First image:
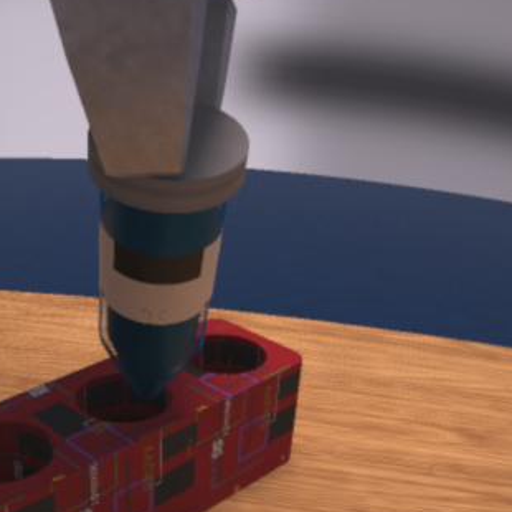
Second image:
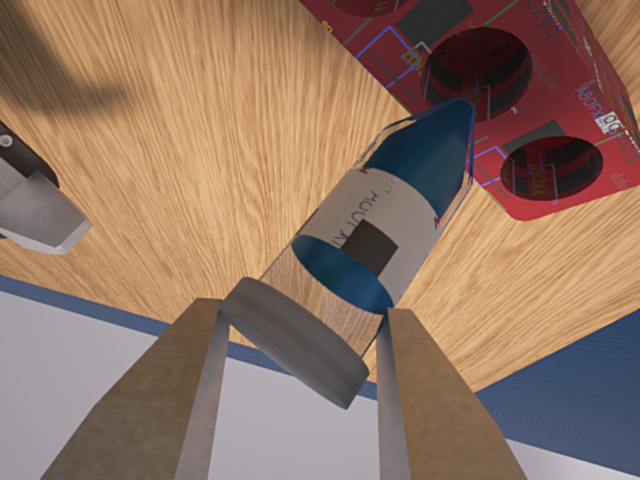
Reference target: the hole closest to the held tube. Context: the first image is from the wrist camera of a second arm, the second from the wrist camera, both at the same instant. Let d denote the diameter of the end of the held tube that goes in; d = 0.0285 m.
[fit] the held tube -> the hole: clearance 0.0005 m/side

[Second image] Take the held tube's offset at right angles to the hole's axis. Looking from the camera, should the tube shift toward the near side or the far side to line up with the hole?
Near side
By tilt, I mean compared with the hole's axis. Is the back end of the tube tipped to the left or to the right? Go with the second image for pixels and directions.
left
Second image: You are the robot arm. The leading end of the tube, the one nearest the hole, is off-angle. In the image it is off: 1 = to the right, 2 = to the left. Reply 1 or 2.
1
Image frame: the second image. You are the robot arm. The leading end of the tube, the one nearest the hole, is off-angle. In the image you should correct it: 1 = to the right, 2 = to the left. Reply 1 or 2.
2
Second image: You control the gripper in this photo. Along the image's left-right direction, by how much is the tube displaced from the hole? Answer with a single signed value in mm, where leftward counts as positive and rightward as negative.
+2.2 mm
